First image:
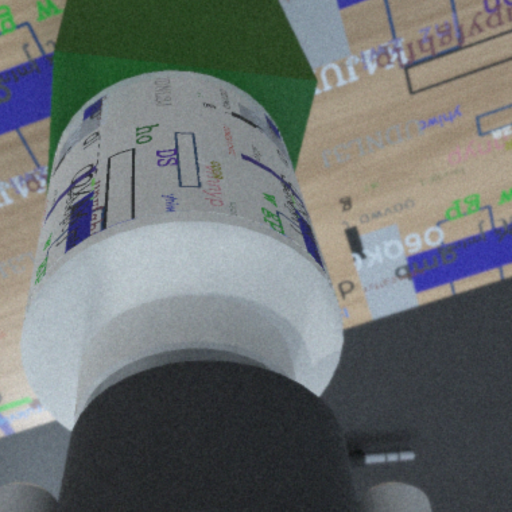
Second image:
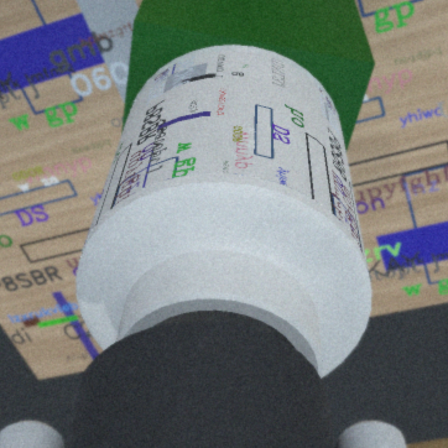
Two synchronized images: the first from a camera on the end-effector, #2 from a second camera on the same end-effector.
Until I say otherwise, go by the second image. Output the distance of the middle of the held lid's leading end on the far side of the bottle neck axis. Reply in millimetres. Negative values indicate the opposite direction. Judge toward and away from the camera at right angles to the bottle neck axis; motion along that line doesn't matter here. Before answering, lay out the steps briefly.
The second image: leading end at (200, 408), bottle neck at (216, 372)
The first image: leading end at (207, 458), bottle neck at (190, 428)
Let g be the gap along the axis, d the offset away from the second image's camera, and s the offset to the right in the second image
s ≈ -2.4 mm
In the second image it looks 6.4 mm out along the axis: 0.77 g + 0.64 d + 0.01 s = 6.4
In the first image it looks 4.8 mm out along the axis: 0.77 g - 0.64 d - 0.05 s = 4.8
Solving: g = 7.2 mm, d = 1.4 mm
=> +1.4
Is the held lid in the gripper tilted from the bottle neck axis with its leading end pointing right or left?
Left
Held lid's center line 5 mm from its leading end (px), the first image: (207, 485)
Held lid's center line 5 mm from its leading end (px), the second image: (200, 433)
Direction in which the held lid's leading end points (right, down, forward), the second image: [0.00, -0.53, 0.84]
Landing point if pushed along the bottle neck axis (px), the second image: (203, 376)
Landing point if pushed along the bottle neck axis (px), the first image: (204, 423)
